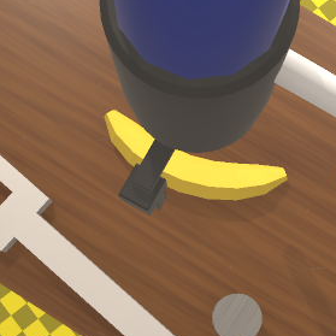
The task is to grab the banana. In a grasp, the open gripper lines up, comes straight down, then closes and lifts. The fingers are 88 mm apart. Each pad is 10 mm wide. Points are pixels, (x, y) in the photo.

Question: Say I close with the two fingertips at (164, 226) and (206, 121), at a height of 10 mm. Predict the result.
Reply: It's held firmly, and lifts cleanly.
